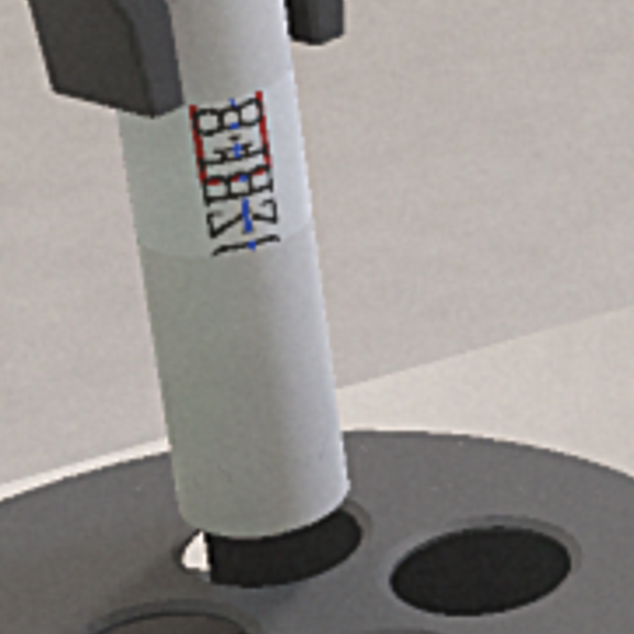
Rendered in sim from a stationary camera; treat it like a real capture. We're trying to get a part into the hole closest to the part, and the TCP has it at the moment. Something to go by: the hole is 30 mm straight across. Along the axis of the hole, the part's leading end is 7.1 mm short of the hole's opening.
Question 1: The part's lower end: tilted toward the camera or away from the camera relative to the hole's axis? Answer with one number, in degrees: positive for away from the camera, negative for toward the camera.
0
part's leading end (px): (264, 500)
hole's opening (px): (272, 537)
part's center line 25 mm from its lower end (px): (244, 366)
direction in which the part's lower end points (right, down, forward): [0.06, 0.90, 0.42]
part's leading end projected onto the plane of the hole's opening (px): (269, 537)
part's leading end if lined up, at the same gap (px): (267, 500)
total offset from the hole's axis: 0 mm
